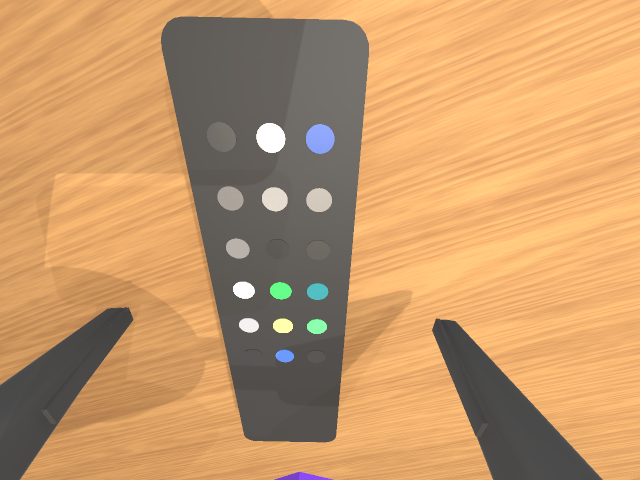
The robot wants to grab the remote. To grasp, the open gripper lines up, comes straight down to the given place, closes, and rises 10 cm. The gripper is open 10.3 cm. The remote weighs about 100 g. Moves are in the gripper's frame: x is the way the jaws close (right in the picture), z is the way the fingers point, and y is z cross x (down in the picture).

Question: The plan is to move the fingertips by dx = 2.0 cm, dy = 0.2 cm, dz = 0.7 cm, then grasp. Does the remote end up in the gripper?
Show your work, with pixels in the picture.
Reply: Open fingertips: [201, 305] and [480, 315]
Their height above the table: 1.2 cm
Way in: clear.
The fingers overlap it by 0.6 cm from their tips.
Width at the pads: 4.4 cm
Once gripped, the pads press on it head-on.
Weight: about 100 g
Center of mass: [285, 299], 0.2 cm horizontally from the middle of where it's gripped
The pads can hold that.
Answer: Yes.
